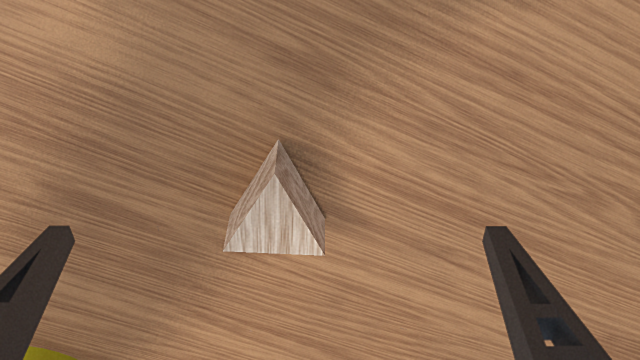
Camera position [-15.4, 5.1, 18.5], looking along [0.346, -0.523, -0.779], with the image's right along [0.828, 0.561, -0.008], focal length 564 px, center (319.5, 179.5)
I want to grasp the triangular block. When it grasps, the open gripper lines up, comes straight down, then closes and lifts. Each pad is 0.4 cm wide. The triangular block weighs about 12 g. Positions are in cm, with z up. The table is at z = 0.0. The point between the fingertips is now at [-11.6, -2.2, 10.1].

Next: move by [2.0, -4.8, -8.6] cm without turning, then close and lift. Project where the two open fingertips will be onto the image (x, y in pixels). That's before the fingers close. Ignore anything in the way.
[159, 170] and [382, 170]

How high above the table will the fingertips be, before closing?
1.5 cm

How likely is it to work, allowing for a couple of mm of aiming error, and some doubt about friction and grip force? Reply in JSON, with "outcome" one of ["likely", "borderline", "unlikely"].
{"outcome": "borderline"}
